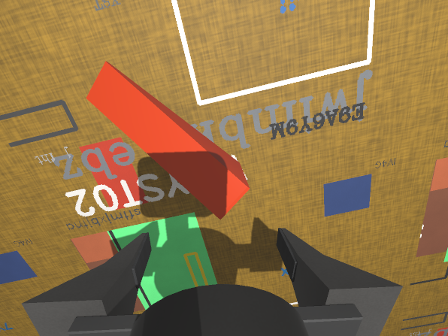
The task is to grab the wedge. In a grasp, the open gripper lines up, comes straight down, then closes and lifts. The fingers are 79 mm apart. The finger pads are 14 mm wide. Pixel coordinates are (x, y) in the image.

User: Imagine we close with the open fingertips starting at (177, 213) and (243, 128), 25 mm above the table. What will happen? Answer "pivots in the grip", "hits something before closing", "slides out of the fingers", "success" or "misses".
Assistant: success
